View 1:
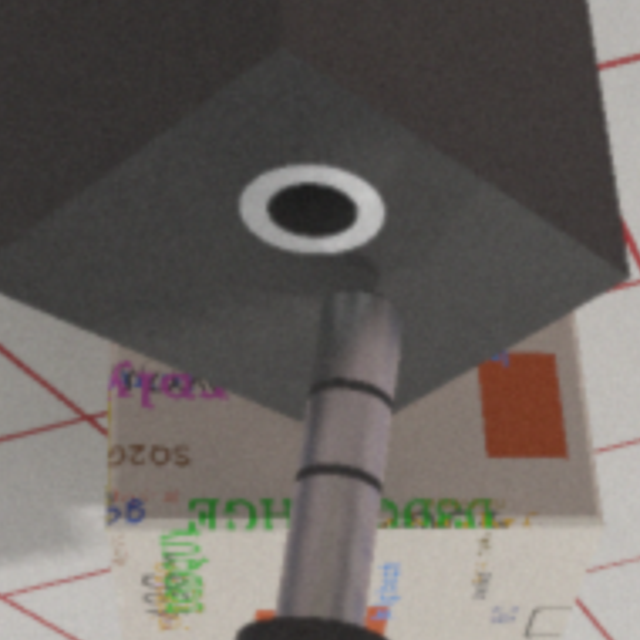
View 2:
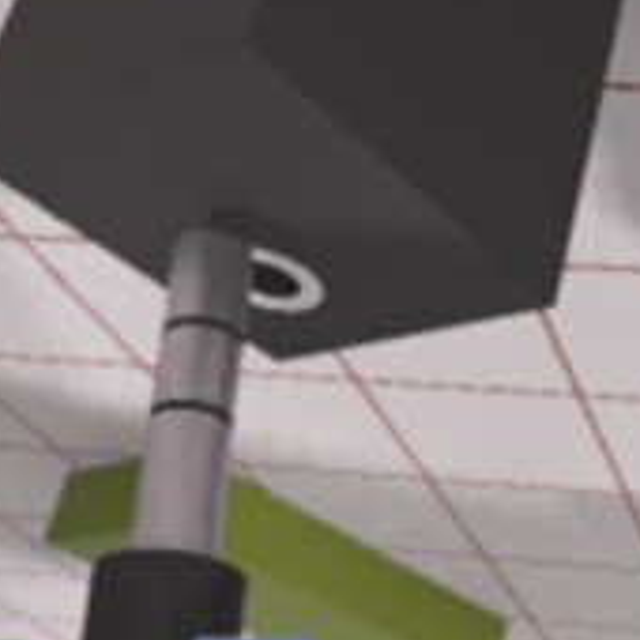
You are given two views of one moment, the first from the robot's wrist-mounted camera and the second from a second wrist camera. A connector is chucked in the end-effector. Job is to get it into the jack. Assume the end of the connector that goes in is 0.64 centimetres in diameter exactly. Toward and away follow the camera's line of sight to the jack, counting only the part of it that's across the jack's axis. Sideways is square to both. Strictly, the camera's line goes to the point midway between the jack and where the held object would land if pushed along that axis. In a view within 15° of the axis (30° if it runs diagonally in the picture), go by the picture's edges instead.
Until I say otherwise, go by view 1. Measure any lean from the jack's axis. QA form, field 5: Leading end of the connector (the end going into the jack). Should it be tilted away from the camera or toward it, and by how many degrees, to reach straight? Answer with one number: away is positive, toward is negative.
3°
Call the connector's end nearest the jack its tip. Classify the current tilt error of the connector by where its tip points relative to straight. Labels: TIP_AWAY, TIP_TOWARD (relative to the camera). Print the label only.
TIP_TOWARD
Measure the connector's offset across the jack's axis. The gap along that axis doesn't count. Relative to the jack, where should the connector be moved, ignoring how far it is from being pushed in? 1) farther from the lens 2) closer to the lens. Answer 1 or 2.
2
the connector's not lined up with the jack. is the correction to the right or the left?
to the left
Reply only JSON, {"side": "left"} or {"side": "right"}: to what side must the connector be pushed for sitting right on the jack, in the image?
{"side": "left"}
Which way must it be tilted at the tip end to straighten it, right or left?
left
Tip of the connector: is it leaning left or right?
Right.
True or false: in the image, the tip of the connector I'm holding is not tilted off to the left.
True
